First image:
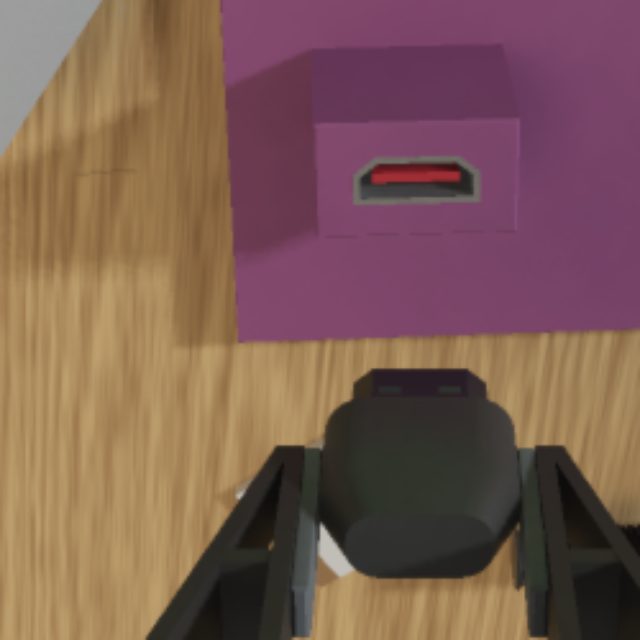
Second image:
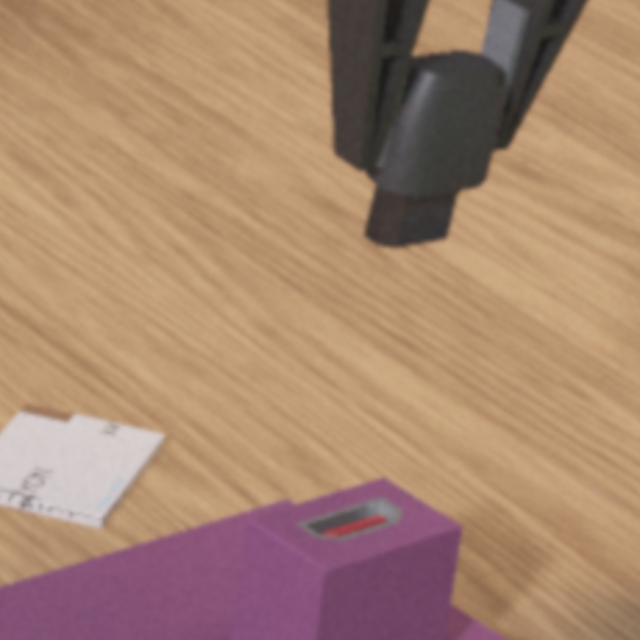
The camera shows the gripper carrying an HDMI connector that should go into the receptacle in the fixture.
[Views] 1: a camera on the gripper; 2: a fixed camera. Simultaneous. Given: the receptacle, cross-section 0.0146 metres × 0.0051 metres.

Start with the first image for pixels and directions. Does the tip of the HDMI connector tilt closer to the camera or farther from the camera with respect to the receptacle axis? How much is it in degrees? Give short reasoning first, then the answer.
Tip at [419, 385]
20 mm back along its center line: [419, 503]
If it were straight, that would be at [432, 516]
The difference has a component of 13.7 px closer to the camera
At about 8.27 px/mm, that's 13.7 / 8.27 = 1.7 mm
Its rear end leans asin(1.7 / 20) = 5° that way, so its tip points farther from the camera
=> 5° farther
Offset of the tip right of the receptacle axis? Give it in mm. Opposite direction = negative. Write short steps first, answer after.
Tip at [419, 385], receptacle at [416, 180]
Gap along the axis ≈ 43.7 mm
Pushed straight in, it lands at [399, 174]
Its miss has a component of 16.6 px left
Scale that way ≈ 7.79 px/mm
Offset = 16.6 / 7.79 = 2.1 mm
=> -2.1
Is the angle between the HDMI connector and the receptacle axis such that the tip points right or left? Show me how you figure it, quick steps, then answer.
Tip at [419, 385]
20 mm back along its center line: [419, 503]
If it were straight, that would be at [432, 516]
The difference has a component of 11.1 px left
At about 10.61 px/mm, that's 11.1 / 10.61 = 1.0 mm
Its rear end leans asin(1.0 / 20) = 3° that way, so its tip points right
=> Right
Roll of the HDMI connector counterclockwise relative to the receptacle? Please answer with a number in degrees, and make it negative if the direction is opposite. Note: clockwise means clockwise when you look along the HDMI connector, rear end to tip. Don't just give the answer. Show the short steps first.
Across its tip, its midline runs from [353, 385] to [486, 385]
Matched to the receptacle, that would run from [353, 385] to [486, 385]
So it's rolled about 0°
=> 0
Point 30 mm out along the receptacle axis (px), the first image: [432, 315]
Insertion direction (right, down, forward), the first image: [-0.06, -0.43, 0.90]
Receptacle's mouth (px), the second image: [355, 520]
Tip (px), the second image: [410, 238]
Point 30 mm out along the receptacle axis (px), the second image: [381, 329]
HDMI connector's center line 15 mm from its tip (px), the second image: [434, 139]
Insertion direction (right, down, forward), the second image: [-0.12, 0.92, 0.38]
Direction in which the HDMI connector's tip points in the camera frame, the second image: [-0.21, 0.90, 0.39]
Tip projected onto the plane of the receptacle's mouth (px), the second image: [371, 519]
